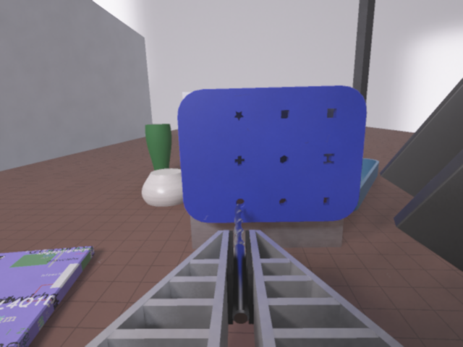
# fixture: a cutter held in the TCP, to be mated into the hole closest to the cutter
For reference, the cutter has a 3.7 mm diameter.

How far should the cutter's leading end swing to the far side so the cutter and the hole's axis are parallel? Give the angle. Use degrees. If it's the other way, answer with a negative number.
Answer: 0.8
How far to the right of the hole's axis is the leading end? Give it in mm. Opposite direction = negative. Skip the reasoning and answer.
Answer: -0.9
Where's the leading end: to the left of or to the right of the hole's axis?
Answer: Left
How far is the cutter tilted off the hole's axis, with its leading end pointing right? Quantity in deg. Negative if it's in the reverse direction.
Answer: 0.1
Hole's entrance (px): [240, 202]
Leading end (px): [238, 207]
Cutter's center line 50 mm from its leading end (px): [240, 276]
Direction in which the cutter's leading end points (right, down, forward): [0.02, -0.24, 0.97]
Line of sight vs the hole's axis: 19.6°
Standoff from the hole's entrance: 7.4 mm
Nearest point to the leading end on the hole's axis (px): [240, 208]
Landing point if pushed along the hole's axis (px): [238, 202]
